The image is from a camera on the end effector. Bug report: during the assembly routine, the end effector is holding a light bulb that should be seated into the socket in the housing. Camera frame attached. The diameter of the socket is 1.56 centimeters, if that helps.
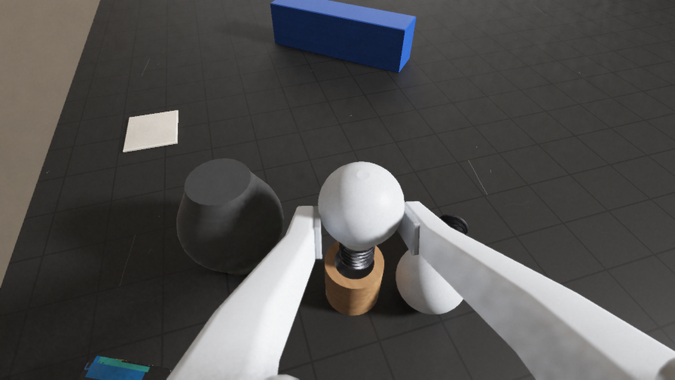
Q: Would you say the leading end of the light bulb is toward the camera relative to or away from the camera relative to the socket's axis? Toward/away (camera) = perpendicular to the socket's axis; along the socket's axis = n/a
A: Away
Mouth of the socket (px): [354, 261]
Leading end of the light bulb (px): [356, 255]
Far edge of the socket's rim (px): [355, 244]
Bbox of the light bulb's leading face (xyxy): [339, 241, 373, 270]
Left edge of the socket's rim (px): [334, 259]
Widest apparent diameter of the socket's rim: 40 px
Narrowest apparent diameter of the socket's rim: 34 px
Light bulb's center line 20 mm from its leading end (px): [358, 224]
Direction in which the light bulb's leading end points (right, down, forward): [0.01, 0.67, 0.74]
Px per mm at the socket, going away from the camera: 2.2
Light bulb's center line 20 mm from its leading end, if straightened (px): [358, 224]
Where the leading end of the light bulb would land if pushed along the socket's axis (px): [356, 256]
